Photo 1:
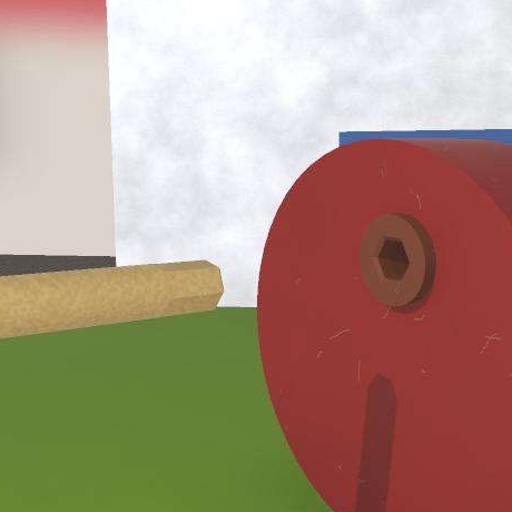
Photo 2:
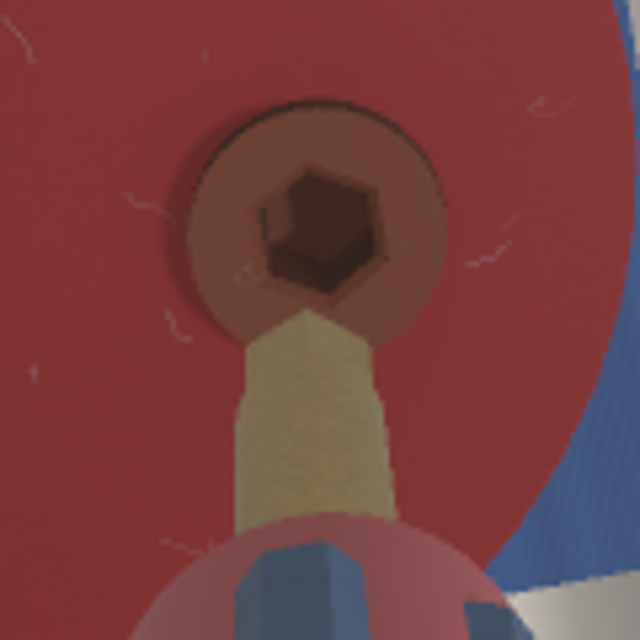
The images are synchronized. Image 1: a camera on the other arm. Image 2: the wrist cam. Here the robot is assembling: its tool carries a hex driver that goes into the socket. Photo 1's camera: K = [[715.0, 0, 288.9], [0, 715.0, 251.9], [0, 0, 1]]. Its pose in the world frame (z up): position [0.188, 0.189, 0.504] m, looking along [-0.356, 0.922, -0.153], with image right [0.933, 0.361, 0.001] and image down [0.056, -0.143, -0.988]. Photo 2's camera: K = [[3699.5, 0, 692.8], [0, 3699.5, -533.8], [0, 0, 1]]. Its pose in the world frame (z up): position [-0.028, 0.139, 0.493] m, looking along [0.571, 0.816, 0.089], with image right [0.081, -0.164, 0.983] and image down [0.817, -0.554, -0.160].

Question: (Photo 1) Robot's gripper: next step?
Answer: Twist the hex driver 8° anticlockwise, as seen from its back end. Shift the hex driver 1 mm toward the viewer. Then guide it straight in.
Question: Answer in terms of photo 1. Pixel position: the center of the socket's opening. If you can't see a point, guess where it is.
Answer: (390, 260)
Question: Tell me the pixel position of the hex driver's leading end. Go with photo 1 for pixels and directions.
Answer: (212, 284)
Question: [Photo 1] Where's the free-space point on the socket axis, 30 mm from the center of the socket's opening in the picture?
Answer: (260, 278)
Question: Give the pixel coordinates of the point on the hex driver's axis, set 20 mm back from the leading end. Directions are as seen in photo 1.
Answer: (92, 297)
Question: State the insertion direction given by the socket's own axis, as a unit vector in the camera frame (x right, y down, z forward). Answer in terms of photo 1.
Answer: [0.80, -0.09, 0.59]
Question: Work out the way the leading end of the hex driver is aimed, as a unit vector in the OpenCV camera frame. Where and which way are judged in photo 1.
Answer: [0.80, -0.07, 0.60]
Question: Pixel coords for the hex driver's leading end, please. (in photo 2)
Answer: (307, 376)
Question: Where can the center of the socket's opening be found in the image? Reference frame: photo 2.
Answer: (317, 236)
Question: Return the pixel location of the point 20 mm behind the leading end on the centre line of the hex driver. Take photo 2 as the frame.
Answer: (313, 481)
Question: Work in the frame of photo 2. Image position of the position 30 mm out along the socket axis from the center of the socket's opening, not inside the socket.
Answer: (315, 356)
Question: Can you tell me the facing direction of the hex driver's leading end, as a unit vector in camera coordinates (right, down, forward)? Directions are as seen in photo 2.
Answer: [-0.12, -0.03, 0.99]
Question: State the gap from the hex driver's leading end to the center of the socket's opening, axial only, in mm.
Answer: 39
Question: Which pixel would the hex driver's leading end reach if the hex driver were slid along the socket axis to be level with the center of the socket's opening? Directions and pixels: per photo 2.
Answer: (311, 219)
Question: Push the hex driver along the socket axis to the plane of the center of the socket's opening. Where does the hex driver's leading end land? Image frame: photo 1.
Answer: (385, 260)
